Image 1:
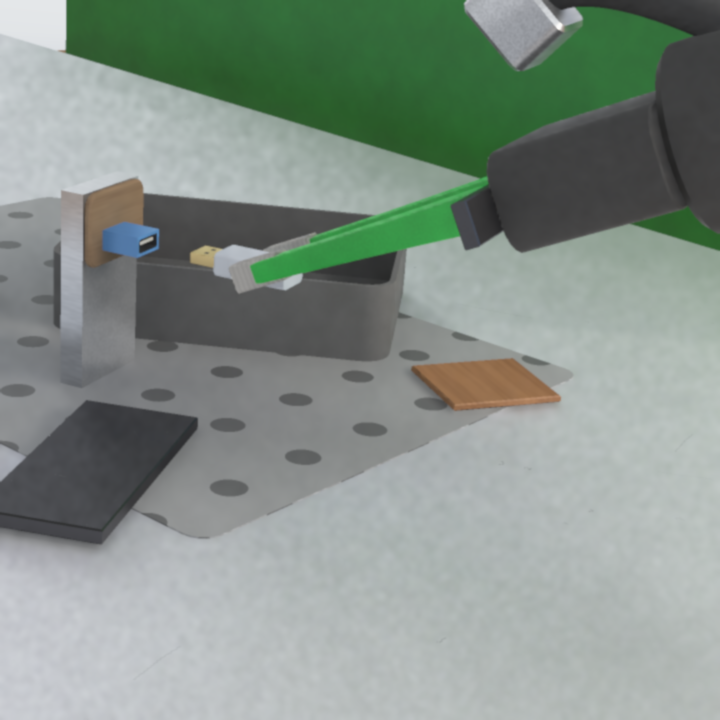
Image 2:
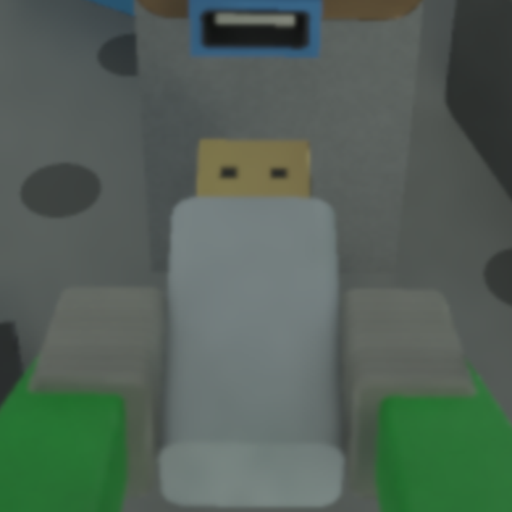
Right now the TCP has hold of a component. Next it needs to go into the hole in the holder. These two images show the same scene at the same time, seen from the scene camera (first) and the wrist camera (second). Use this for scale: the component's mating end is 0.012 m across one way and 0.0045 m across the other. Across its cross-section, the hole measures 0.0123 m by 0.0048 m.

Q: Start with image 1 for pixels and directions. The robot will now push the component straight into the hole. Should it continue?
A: Yes. It's lined up and straight, so guide it straight in.
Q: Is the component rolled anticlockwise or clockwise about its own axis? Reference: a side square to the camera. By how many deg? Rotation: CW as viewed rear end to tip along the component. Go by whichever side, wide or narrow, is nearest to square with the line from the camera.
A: 20° anticlockwise
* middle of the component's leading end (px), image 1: (197, 254)
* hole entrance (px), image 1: (148, 243)
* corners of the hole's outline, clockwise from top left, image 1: (140, 241), (156, 234), (156, 245), (139, 252)
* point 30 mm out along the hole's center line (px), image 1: (211, 257)
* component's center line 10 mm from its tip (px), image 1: (219, 258)
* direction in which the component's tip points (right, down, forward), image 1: [-0.90, -0.21, 0.38]
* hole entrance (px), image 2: (255, 29)
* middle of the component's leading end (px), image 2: (254, 154)
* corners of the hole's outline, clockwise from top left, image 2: (204, 13), (305, 14), (304, 45), (205, 44)
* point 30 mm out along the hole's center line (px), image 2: (254, 193)
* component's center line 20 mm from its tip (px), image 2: (253, 284)
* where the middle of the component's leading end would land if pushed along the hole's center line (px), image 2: (254, 29)
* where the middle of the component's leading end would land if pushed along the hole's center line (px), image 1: (148, 243)
